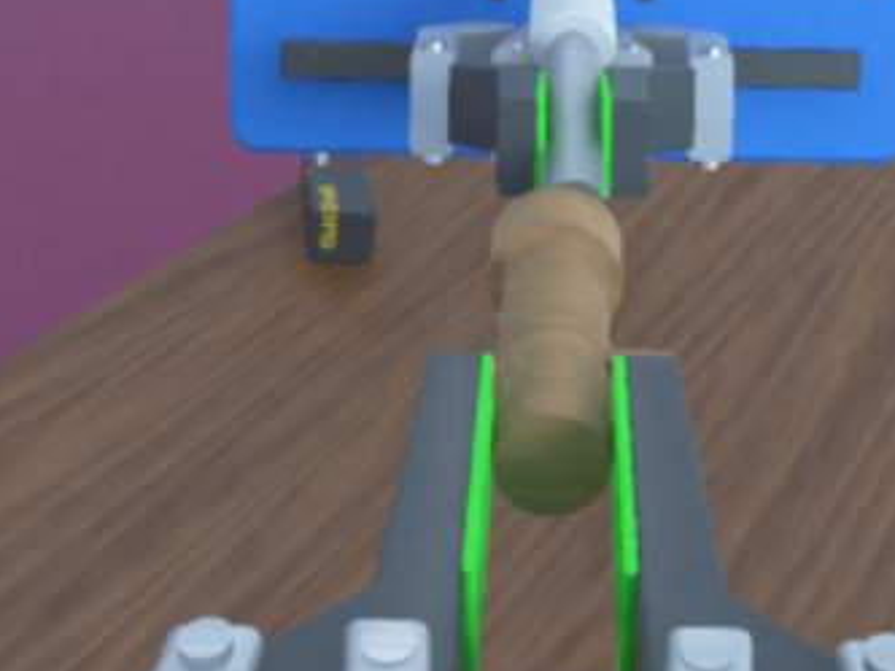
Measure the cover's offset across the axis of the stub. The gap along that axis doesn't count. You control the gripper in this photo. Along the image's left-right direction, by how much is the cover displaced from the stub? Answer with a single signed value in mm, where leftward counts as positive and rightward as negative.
+2.4 mm
